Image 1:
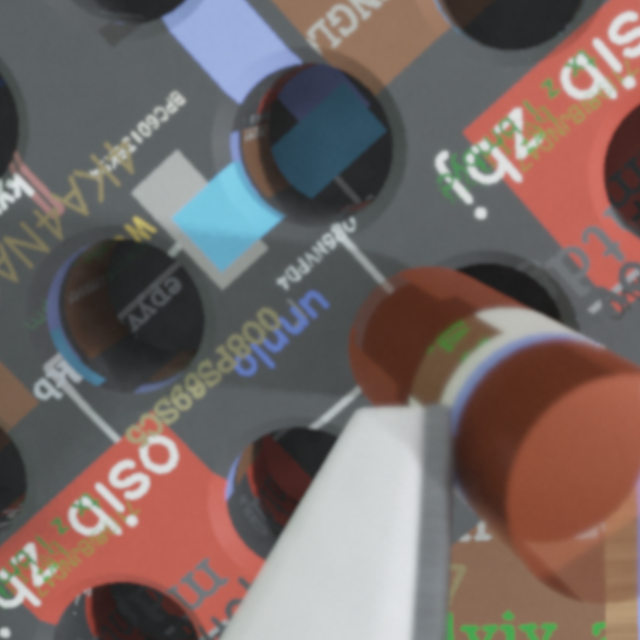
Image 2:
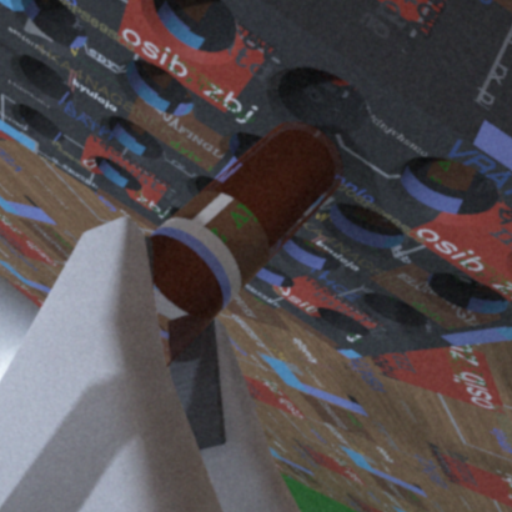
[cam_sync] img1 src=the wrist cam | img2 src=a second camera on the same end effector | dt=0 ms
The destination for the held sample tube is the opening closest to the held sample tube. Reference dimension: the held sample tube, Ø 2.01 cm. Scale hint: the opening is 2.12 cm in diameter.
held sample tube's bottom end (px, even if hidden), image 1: [424, 343]
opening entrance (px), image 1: [486, 343]
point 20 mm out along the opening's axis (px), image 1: [481, 380]
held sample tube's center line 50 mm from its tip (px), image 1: [569, 453]
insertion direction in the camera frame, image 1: [0.00, -0.23, 0.97]
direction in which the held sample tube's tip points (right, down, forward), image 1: [-0.34, -0.22, 0.91]
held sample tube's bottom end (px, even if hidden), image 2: [305, 159]
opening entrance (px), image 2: [318, 108]
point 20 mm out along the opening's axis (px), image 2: [278, 177]
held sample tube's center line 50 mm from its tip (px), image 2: [168, 289]
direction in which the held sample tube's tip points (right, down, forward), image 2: [0.65, -0.57, 0.50]
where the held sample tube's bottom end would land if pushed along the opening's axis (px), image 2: [320, 131]
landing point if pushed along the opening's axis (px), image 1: [429, 329]

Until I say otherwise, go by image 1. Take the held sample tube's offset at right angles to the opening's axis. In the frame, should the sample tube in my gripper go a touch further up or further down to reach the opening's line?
down

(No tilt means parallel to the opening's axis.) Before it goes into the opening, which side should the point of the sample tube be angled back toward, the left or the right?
It should be angled back toward the right.

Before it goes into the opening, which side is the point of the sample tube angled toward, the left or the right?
It's angled toward the left.

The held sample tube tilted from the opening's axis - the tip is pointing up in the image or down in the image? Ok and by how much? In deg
0°
